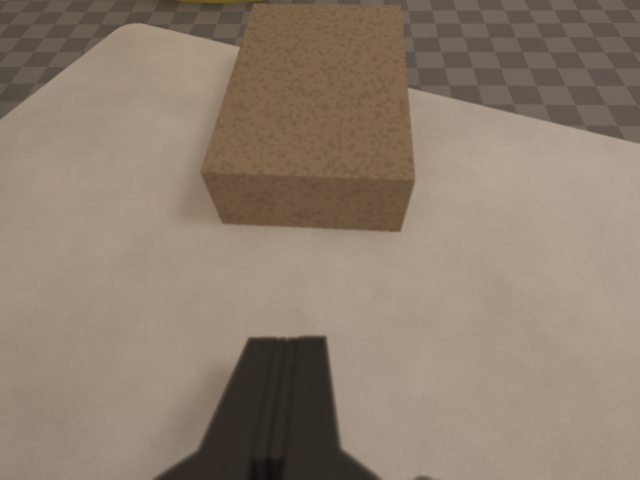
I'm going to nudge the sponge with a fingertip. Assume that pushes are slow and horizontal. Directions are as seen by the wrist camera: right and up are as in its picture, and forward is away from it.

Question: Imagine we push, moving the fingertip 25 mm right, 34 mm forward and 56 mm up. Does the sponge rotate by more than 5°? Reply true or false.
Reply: true
